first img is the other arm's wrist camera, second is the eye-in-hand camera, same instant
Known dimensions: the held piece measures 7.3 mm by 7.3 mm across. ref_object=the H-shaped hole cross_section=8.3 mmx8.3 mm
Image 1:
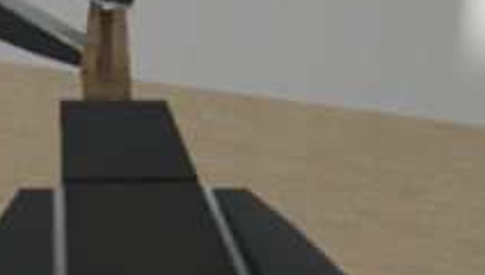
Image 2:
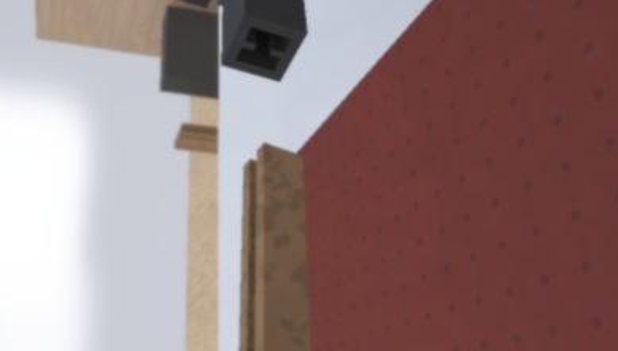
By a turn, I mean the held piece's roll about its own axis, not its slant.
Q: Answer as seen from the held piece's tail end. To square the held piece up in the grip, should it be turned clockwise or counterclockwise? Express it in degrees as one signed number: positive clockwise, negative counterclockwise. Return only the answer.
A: -26
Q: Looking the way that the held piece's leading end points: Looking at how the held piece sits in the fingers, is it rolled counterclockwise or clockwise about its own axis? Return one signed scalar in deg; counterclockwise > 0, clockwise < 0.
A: -26
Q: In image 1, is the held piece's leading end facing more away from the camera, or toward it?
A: Toward
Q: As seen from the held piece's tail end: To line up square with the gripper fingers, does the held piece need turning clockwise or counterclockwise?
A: Counterclockwise
